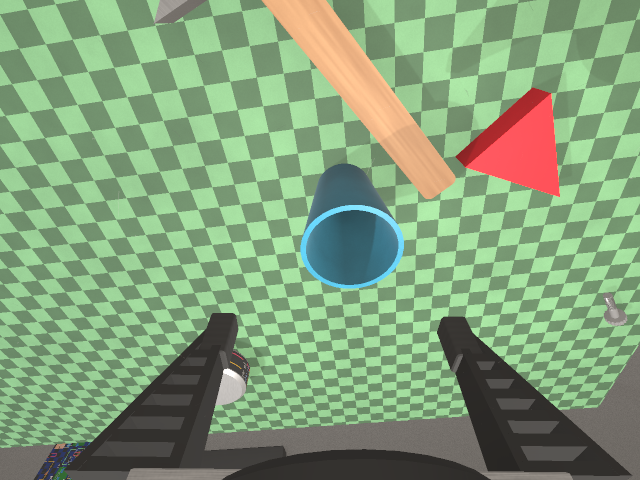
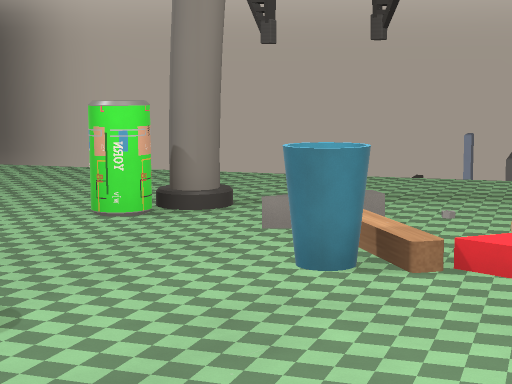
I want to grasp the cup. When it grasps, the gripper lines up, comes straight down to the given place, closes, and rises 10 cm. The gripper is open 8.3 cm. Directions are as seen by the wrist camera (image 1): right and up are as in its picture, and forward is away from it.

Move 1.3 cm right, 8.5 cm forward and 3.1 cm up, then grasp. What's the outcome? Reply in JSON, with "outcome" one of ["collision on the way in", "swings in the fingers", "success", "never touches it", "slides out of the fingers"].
{"outcome": "success"}

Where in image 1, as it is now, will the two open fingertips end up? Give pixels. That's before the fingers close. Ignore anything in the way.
(289, 243) and (411, 245)

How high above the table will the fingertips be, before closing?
8.2 cm

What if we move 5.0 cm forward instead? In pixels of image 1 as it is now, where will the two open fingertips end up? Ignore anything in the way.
(259, 299) and (406, 301)

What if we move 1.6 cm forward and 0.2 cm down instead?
(246, 317) and (426, 320)

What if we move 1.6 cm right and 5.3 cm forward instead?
(288, 298) and (433, 300)

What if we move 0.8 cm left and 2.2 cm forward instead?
(231, 310) and (405, 313)
